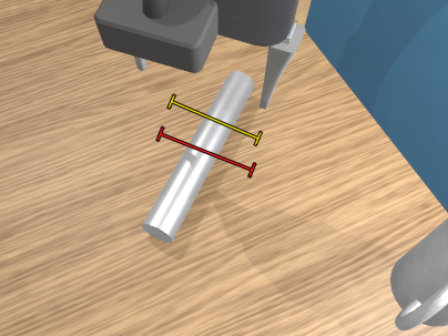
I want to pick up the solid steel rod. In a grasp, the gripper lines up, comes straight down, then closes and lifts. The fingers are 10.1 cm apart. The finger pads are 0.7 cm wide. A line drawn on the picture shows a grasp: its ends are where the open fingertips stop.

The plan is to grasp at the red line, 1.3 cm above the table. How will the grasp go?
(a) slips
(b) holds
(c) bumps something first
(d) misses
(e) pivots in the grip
b
